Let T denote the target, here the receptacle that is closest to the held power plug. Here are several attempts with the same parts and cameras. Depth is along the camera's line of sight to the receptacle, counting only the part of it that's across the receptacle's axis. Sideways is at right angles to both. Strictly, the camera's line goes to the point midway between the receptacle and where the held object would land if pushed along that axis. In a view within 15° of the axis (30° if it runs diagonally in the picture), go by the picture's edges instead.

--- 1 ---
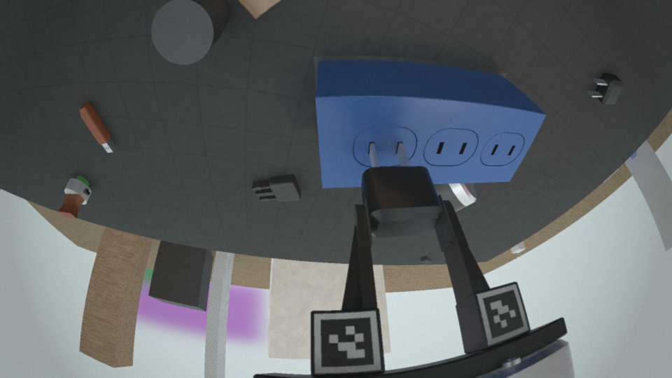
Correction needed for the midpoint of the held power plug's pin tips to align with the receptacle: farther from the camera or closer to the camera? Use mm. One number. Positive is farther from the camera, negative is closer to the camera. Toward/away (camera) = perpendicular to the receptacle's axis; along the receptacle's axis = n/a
0.0

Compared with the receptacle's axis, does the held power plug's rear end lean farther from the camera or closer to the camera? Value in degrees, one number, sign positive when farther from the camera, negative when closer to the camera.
0.0

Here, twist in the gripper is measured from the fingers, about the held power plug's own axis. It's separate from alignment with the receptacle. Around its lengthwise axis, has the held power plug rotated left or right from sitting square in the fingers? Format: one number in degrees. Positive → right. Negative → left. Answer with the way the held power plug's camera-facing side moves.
0.0

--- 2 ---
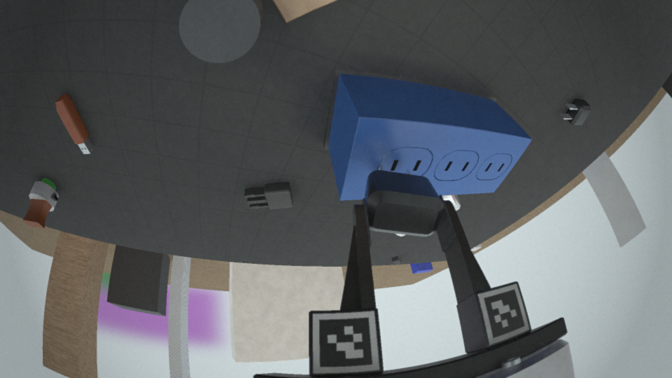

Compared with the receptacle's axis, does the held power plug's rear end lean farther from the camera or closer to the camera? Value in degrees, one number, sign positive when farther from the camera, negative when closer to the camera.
-29.3

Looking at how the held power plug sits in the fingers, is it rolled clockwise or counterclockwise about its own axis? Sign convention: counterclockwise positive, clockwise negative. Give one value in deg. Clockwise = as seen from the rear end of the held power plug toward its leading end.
-7.0

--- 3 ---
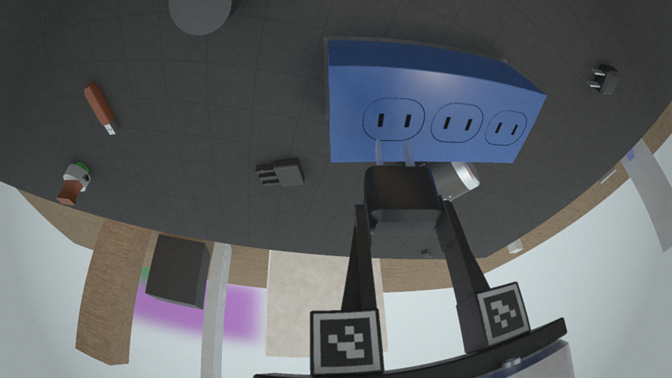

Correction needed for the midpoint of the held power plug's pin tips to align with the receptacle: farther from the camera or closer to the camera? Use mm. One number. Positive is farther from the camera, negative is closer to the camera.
-4.8

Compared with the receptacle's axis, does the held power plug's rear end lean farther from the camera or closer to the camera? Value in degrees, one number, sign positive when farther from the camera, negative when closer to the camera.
1.8

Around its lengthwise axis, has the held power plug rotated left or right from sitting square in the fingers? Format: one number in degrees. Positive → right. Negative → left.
-0.1

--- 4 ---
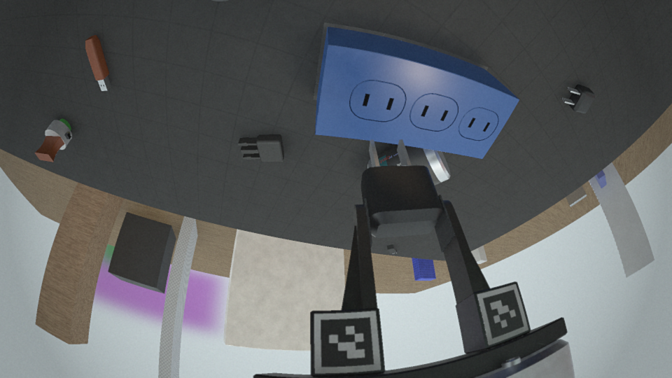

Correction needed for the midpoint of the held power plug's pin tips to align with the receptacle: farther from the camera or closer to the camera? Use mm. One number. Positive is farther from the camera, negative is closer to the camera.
-5.4

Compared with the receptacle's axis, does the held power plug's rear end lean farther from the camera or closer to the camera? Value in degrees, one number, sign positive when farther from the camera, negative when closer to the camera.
3.1

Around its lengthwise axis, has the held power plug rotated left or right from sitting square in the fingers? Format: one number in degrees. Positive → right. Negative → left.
0.0

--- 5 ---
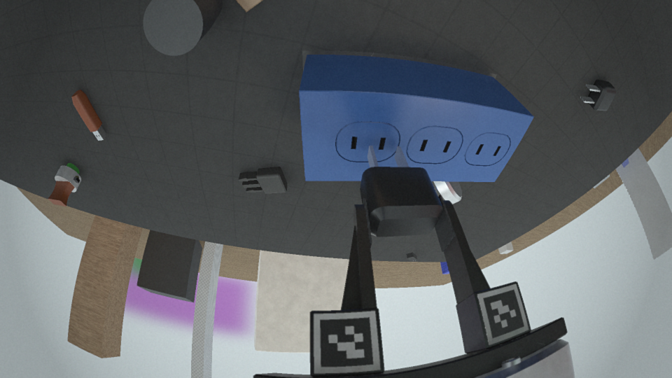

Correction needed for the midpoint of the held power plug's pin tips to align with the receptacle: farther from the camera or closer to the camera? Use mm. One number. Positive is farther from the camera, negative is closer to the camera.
-3.9

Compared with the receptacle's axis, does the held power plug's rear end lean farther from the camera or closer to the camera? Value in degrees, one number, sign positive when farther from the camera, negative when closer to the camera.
-3.9

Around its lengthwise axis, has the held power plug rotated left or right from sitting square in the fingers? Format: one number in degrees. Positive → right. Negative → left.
3.5

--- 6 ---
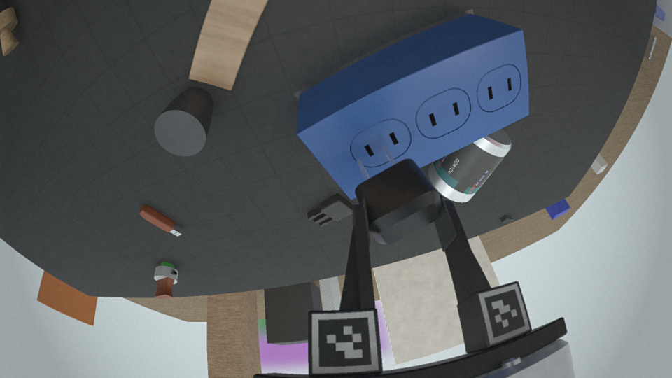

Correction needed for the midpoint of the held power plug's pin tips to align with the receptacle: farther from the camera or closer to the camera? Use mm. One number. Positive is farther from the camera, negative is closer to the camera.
-0.9

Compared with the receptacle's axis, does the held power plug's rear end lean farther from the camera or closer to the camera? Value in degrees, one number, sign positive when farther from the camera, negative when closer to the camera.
-2.3

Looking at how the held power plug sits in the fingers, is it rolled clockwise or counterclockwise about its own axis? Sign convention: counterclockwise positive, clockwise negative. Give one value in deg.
28.0

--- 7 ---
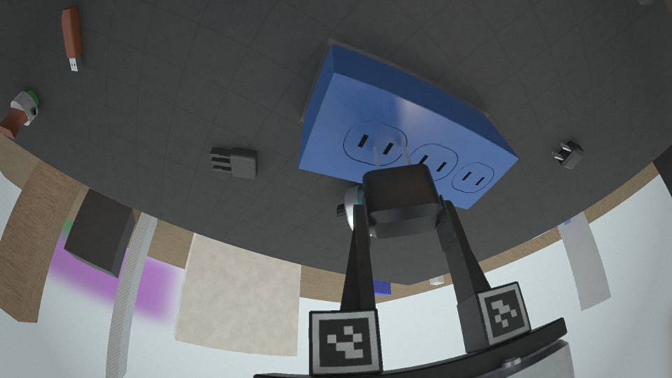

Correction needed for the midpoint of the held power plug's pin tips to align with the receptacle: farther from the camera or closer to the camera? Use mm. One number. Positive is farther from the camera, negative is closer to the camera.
-2.2

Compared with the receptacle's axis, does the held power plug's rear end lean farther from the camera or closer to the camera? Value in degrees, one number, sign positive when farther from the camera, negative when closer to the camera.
-1.9

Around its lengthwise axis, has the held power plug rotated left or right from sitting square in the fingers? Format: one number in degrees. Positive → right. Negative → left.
-12.1

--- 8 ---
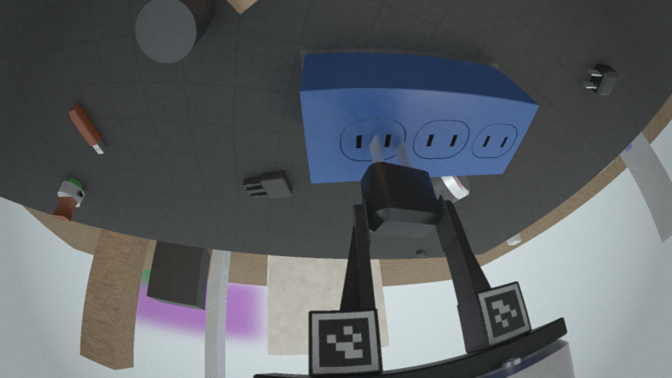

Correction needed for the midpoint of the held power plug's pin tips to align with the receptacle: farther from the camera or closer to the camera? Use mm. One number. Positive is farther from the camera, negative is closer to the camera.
-2.1

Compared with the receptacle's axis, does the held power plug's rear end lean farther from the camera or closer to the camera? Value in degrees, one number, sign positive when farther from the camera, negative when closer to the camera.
3.3

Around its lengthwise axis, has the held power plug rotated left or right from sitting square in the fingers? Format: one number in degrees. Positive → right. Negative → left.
16.9
